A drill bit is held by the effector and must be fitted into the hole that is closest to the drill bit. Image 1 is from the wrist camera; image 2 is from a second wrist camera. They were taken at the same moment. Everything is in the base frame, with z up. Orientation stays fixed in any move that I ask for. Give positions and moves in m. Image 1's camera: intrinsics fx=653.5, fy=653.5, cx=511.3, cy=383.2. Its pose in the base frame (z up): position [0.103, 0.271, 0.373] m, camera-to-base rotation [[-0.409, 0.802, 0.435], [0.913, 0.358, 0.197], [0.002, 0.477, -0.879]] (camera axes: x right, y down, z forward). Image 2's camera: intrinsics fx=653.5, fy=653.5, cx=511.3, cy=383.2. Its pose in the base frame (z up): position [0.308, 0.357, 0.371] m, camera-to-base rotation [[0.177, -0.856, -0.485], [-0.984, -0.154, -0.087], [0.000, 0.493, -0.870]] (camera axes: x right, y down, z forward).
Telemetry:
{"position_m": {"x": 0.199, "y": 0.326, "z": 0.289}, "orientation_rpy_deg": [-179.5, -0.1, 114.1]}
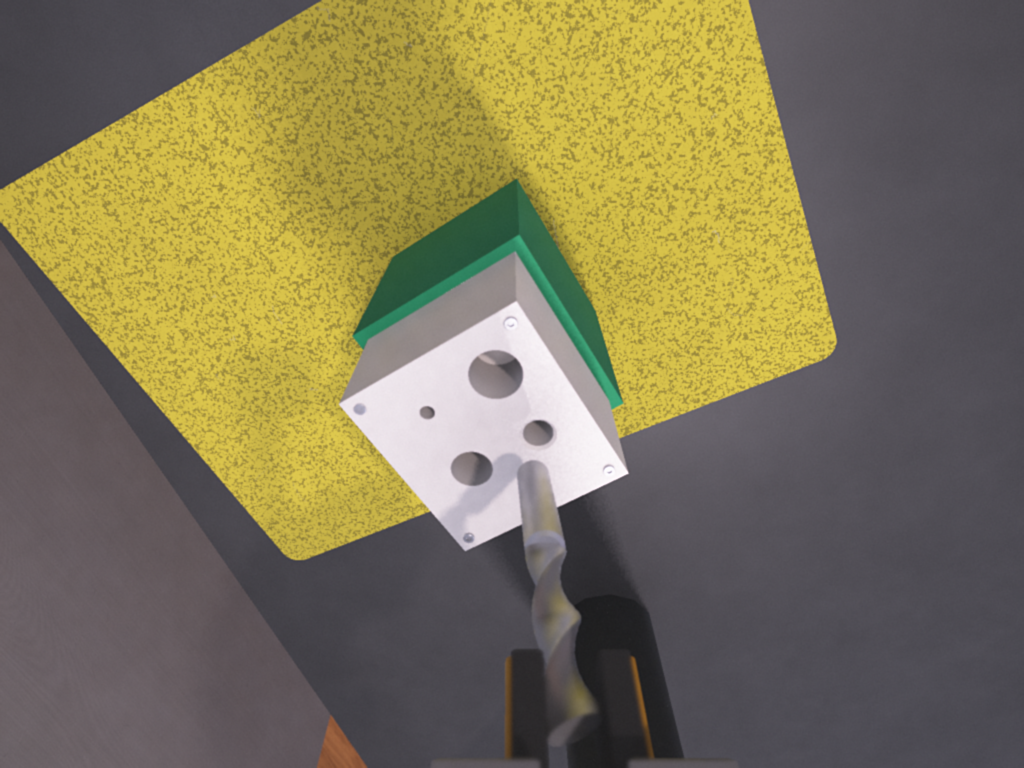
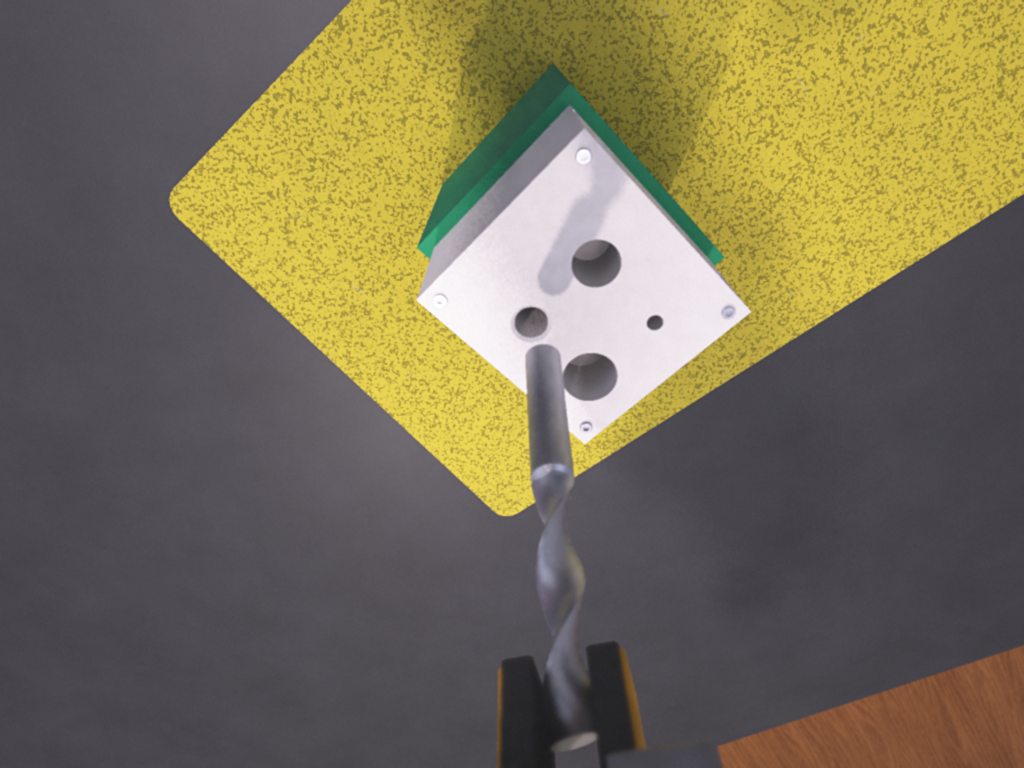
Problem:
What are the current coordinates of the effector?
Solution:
{"x": 0.199, "y": 0.326, "z": 0.289}
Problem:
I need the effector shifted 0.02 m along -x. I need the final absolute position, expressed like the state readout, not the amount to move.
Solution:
{"x": 0.179, "y": 0.326, "z": 0.289}
